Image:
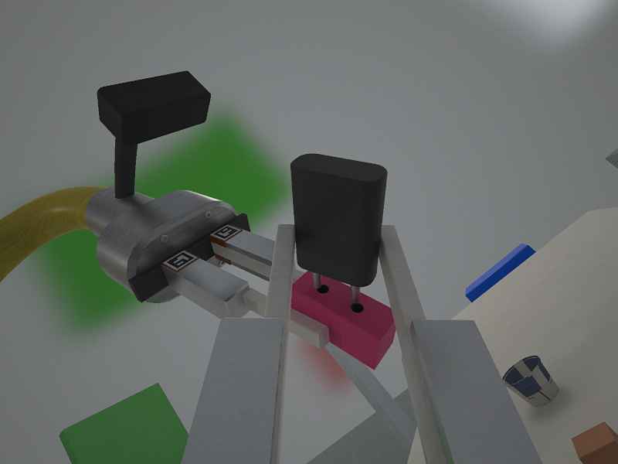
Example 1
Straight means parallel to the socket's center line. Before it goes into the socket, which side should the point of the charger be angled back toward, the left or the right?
It should be angled back toward the left.
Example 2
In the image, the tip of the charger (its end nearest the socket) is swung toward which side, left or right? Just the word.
right
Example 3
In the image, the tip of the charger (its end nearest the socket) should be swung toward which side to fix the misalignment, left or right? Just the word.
left
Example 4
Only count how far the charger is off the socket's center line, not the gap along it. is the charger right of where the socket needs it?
no
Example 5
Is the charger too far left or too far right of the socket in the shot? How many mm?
Left, 2 mm
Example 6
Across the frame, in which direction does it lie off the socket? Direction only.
left
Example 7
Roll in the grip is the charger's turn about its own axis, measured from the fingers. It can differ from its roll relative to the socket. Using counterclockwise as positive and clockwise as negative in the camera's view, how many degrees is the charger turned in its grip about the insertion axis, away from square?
-28°
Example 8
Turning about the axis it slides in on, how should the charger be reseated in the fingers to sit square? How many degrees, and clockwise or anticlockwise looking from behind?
28 degrees anticlockwise
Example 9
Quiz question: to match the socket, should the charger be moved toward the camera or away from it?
Toward it
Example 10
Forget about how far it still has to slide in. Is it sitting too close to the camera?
No
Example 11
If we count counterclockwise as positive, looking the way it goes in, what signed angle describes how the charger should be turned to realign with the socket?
-9°
